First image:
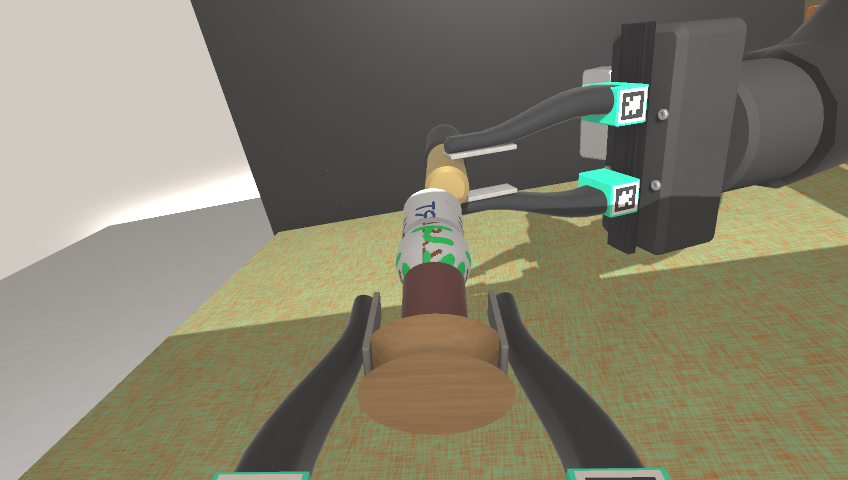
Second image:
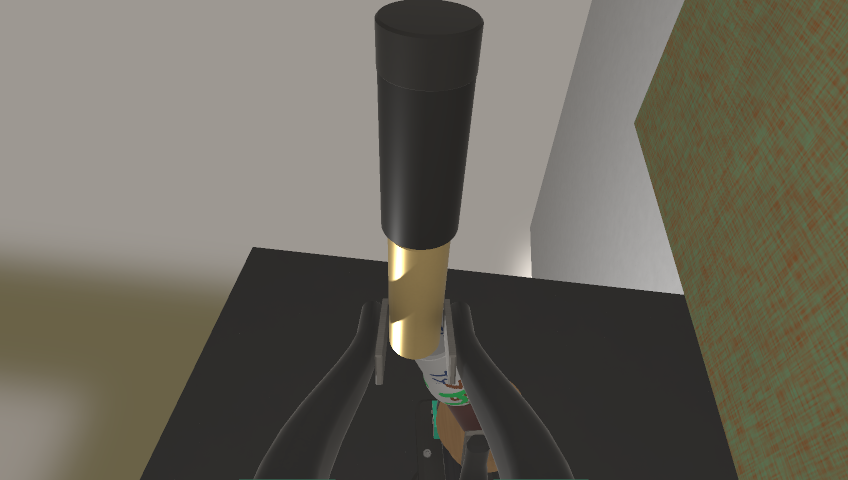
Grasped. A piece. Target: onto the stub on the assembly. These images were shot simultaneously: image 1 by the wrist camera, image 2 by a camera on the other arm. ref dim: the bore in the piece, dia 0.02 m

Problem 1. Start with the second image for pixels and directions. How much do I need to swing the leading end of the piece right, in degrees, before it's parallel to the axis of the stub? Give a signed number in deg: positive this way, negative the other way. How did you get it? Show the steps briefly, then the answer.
Leading end at [434, 333]
30 mm back along its center line: [456, 372]
If it were straight, that would be at [430, 374]
The difference has a component of 25.4 px right
At about 2.33 px/mm, that's 25.4 / 2.33 = 10.9 mm
Its rear end leans asin(10.9 / 30) = 21° that way, so its leading end points left
So: +21
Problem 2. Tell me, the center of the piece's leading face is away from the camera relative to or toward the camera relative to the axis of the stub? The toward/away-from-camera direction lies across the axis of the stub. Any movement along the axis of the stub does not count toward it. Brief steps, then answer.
The second image: leading end at [434, 333], stub at [414, 340]
The first image: leading end at [432, 211], stub at [447, 189]
Let g be the gap along the axis, d the offset away from the second image's camera, and s the offset to the right in the second image
s ≈ 7.3 mm
In the second image it looks -3.2 mm out along the axis: 0.57 g - 0.82 d + 0.03 s = -3.2
In the first image it looks -6.6 mm across the axis (right is positive): -1.0 d + 0.07 s = -6.6
Solving: g = 4.2 mm, d = 7.1 mm
So: away
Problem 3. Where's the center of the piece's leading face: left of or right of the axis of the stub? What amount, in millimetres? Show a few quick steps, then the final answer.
Leading end at [434, 333], stub at [414, 340]
Gap along the axis ≈ 4.4 mm
Pushed straight on, it lands at [434, 326]
Its miss has a component of 19.4 px right
Scale that way ≈ 2.67 px/mm
Offset = 19.4 / 2.67 = 7.3 mm
So: right, 7.3 mm
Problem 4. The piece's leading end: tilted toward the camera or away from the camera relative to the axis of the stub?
toward
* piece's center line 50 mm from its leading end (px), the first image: [434, 305]
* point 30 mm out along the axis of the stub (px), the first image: [448, 211]
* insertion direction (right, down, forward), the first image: [0.03, -0.36, 0.93]
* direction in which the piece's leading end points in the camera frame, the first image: [0.00, -0.68, 0.74]
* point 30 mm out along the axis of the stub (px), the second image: [412, 383]
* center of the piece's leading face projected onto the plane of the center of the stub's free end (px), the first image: [432, 208]
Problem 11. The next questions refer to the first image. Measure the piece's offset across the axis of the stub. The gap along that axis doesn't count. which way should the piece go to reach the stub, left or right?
right
